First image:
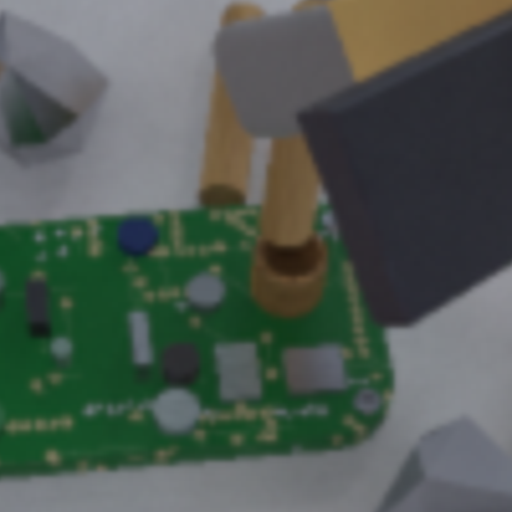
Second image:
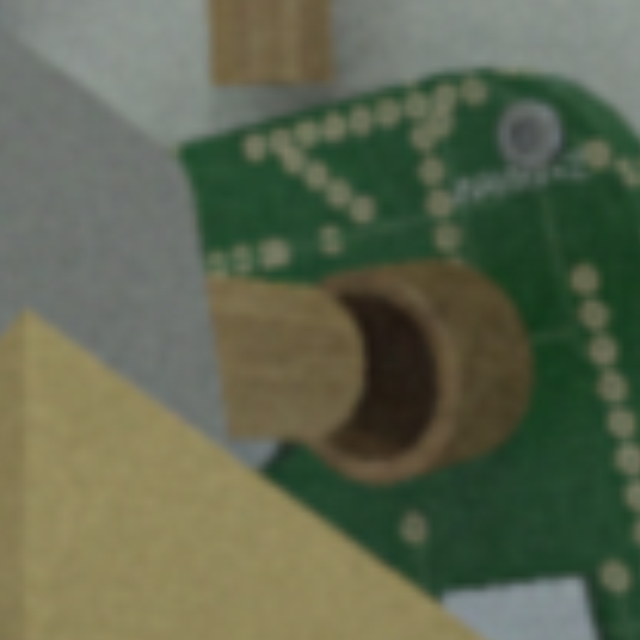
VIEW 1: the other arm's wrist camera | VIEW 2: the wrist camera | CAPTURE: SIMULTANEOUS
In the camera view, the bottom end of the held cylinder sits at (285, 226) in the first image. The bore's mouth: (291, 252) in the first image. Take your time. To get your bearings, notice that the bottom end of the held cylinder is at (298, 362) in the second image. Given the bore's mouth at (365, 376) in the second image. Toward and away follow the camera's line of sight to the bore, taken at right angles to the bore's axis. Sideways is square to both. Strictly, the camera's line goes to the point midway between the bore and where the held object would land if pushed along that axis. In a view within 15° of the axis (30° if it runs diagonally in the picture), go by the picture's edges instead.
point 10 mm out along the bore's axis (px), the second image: (282, 394)
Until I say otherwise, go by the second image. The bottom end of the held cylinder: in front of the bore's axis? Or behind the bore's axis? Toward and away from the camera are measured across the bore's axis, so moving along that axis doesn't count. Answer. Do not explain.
behind
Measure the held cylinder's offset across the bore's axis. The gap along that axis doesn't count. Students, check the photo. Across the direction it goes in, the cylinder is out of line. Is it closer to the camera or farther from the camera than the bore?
Farther
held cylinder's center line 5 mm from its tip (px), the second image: (257, 359)
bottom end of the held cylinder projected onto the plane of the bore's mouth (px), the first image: (283, 245)
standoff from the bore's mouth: 5.6 mm
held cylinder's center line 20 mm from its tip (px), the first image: (299, 141)
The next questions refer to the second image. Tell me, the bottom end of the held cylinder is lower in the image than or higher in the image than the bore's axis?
higher
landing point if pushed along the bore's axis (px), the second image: (343, 353)
